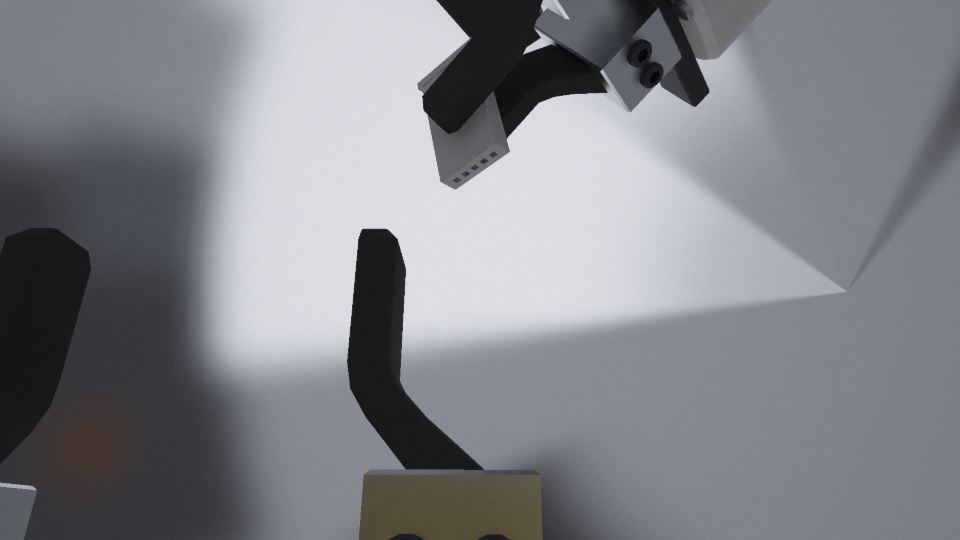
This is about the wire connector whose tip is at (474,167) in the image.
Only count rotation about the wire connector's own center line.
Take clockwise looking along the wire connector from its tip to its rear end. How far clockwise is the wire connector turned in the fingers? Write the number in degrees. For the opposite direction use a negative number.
-7

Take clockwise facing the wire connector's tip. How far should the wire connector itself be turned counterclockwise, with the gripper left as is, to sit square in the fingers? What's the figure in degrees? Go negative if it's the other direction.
-7

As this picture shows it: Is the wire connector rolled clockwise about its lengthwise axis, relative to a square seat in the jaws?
No
